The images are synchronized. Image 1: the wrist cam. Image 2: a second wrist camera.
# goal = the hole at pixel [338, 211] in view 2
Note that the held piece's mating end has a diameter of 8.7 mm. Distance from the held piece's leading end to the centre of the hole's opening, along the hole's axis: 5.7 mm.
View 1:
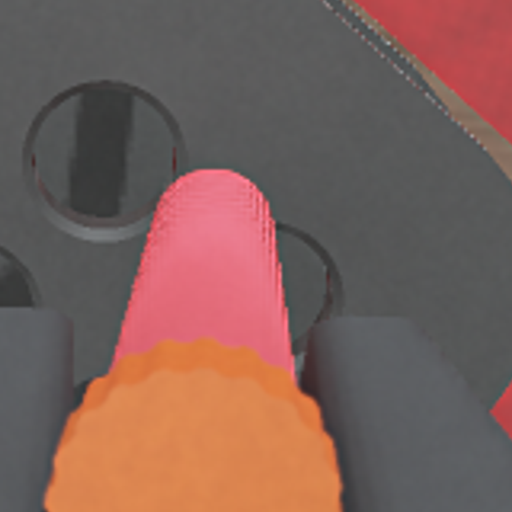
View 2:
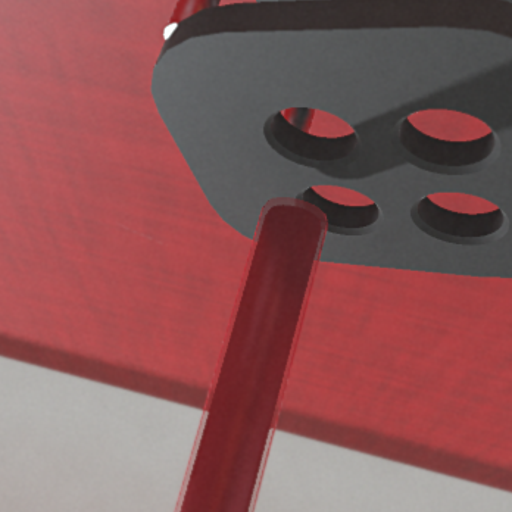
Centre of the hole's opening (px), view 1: (104, 161)
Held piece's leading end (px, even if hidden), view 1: (213, 227)
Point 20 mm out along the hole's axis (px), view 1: (106, 227)
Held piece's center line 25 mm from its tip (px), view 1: (209, 283)
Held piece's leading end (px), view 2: (296, 211)
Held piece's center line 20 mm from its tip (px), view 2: (256, 358)
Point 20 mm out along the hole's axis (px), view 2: (304, 341)
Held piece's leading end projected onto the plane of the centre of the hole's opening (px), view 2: (306, 175)
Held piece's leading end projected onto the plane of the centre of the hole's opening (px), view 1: (208, 208)
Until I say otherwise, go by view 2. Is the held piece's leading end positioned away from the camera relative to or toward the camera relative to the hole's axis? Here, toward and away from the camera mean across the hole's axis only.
Toward
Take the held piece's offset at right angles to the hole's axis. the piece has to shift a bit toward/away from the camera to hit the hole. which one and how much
away, 6.8 mm
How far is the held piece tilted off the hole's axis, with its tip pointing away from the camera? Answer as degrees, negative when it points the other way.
-7
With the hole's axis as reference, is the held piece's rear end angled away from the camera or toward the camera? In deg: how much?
Away, 7°
